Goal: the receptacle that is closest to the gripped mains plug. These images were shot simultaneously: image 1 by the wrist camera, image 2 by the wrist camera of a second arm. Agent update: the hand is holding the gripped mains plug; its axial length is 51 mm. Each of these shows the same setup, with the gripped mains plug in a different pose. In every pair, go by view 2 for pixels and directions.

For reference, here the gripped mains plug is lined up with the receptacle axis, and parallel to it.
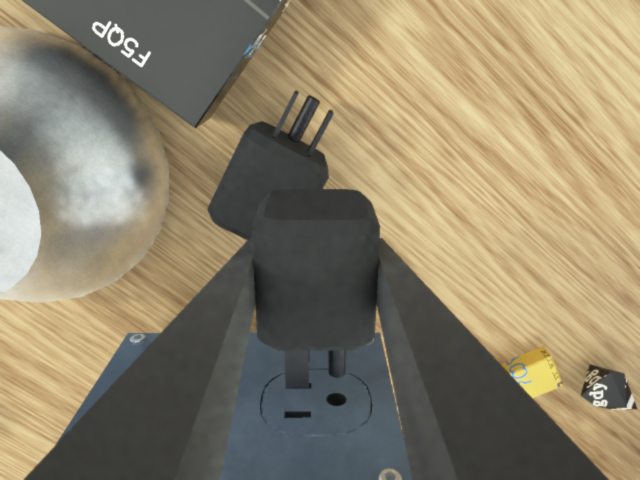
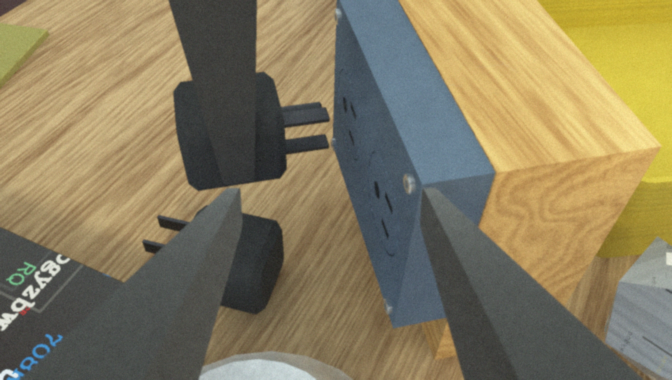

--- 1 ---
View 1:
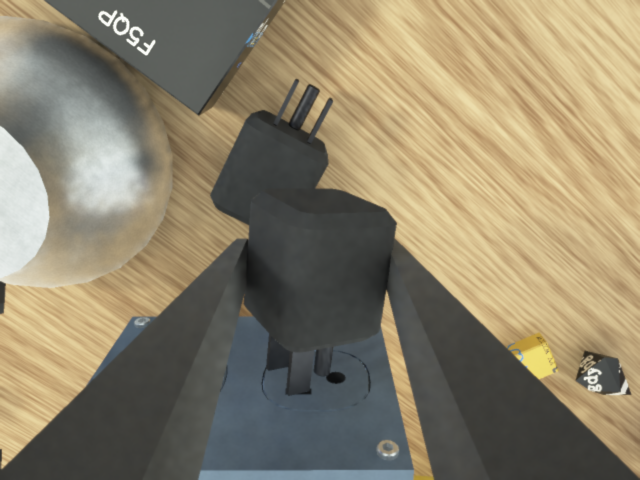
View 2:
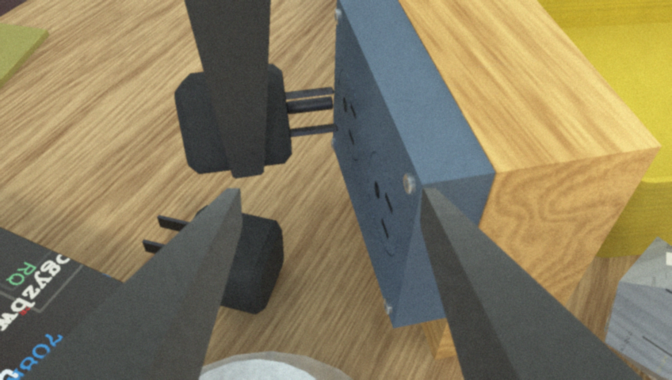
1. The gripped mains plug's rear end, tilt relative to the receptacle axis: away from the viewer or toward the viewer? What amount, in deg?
away, 7.5 degrees
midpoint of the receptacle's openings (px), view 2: [348, 115]
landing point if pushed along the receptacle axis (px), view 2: [352, 103]
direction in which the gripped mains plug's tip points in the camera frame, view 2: [0.99, -0.13, 0.04]

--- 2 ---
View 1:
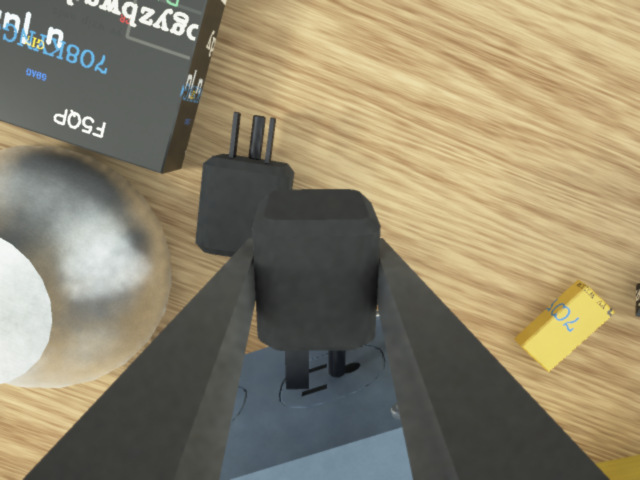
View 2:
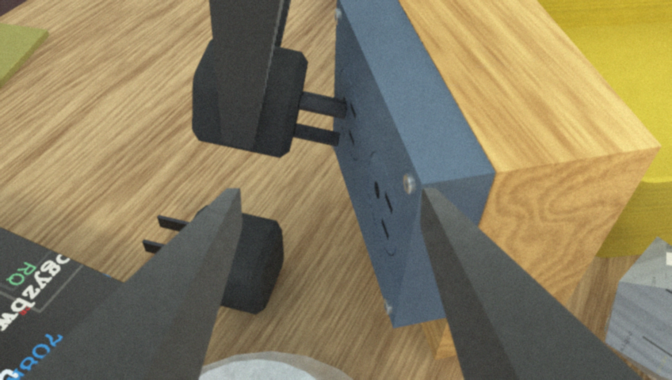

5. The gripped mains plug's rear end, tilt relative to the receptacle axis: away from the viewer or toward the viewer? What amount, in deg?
away, 8.9 degrees
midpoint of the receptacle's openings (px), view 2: [348, 115]
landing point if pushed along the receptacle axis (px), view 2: [351, 115]
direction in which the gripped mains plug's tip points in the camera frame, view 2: [0.98, 0.21, 0.06]
